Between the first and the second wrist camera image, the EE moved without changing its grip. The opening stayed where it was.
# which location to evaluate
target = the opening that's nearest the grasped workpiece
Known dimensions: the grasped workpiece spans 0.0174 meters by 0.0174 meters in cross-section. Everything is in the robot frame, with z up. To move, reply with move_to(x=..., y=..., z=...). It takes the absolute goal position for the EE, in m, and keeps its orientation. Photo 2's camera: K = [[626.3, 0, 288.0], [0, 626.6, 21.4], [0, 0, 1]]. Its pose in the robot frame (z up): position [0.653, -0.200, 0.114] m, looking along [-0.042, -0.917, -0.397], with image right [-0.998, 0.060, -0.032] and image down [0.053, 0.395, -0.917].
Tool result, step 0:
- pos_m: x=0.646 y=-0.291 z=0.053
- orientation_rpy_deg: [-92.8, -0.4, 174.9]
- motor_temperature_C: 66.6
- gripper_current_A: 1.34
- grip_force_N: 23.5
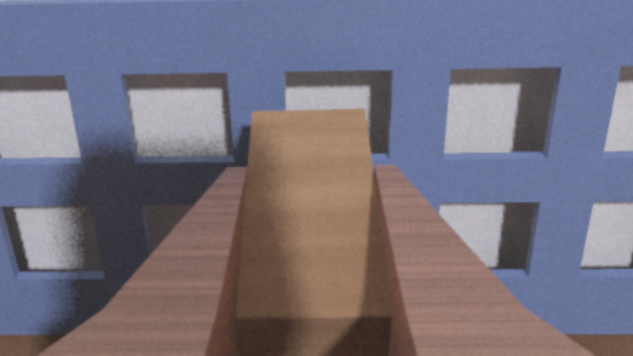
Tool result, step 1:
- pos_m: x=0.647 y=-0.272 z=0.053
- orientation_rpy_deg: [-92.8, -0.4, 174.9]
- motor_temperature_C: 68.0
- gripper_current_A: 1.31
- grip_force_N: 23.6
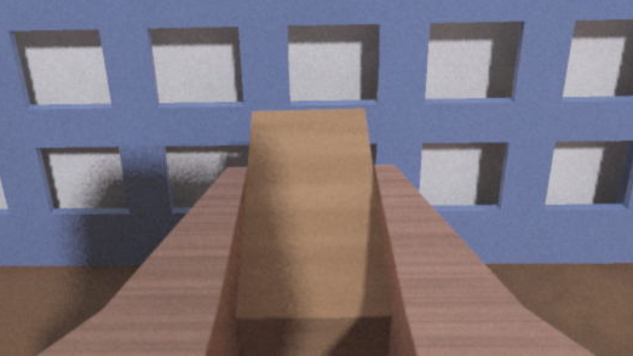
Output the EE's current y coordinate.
-0.272 m
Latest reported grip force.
23.6 N
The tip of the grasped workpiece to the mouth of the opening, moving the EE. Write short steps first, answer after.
Now at x=0.647 y=-0.272 z=0.053
Move by x=-0.008 y=-0.028 z=0.000
x: 0.647 - 0.008 = 0.639
y: -0.272 - 0.028 = -0.300
z: 0.053 + 0.000 = 0.053
=> move_to(x=0.639, y=-0.300, z=0.053)
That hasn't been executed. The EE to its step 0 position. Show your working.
Now at x=0.647 y=-0.272 z=0.053
Move by x=-0.001 y=-0.019 z=0.000
x: 0.647 - 0.001 = 0.646
y: -0.272 - 0.019 = -0.291
z: 0.053 + 0.000 = 0.053
=> move_to(x=0.646, y=-0.291, z=0.053)
